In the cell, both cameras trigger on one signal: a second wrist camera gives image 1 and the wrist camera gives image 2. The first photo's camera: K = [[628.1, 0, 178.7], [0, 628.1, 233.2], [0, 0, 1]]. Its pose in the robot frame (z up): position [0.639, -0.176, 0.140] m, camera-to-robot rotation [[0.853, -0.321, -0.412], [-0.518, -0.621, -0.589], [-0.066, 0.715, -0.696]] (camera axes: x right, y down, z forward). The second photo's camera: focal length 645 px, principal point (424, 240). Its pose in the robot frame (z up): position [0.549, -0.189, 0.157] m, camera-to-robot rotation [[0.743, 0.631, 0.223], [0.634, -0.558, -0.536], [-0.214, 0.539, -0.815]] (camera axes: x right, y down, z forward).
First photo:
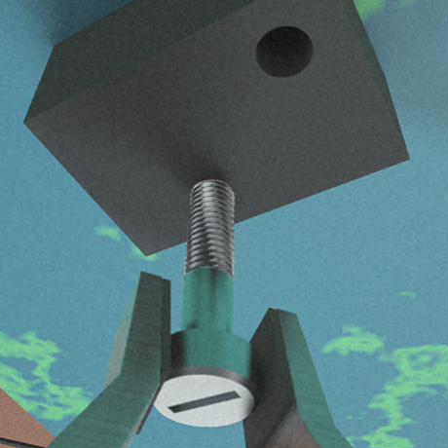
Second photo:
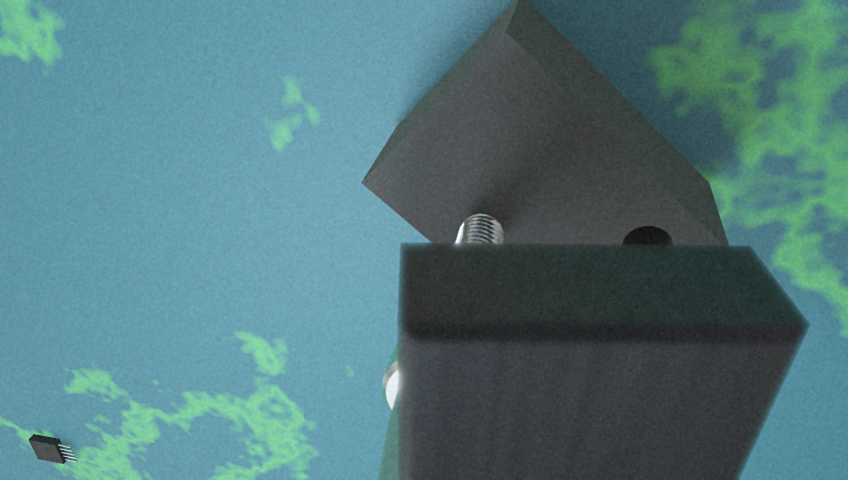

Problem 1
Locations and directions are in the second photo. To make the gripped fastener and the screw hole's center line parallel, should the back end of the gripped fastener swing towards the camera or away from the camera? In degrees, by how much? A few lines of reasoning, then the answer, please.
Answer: Leading end at (482, 231)
10 mm back along its center line: (475, 256)
If it were straight, that would be at (475, 256)
The difference has a component of 0.0 px towards the camera
At about 3.89 px/mm, that's 0.0 / 3.89 = 0.0 mm
Its back end leans asin(0.0 / 10) = 0° that way
Answer: 0°

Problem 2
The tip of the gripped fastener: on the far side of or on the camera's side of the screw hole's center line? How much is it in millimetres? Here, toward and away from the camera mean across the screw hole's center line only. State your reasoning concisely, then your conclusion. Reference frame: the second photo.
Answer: The second photo: leading end at (482, 231), screw hole at (647, 246)
The first photo: leading end at (212, 194), screw hole at (284, 52)
Let g be the gap along the axis, d the offset away from the second photo's camera, and s the offset to the right in the second photo
s ≈ -35.9 mm
In the second photo it looks -7.4 mm out along the axis: 0.55 g + 0.81 d + 0.18 s = -7.4
In the first photo it looks -18.7 mm across the axis (right is positive): 0.89 d + 0.45 s = -18.7
Solving: g = 2.5 mm, d = -2.9 mm
Answer: 2.9 mm to the camera's side
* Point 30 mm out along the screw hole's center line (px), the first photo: (294, 152)
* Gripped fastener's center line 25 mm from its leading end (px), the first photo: (208, 280)
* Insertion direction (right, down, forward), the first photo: [0.07, -0.72, 0.70]
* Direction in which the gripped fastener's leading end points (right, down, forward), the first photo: [0.07, -0.72, 0.70]
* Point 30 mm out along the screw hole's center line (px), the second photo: (658, 337)
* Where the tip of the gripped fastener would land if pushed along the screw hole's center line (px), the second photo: (484, 224)
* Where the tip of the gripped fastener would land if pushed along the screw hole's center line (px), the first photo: (212, 186)

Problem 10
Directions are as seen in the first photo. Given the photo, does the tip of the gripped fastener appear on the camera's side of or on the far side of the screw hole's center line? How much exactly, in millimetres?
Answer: 32.8 mm to the far side

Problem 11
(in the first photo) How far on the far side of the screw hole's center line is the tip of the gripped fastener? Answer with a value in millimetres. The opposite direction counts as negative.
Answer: 32.8

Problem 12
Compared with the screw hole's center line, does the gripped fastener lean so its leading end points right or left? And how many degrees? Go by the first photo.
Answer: 0°
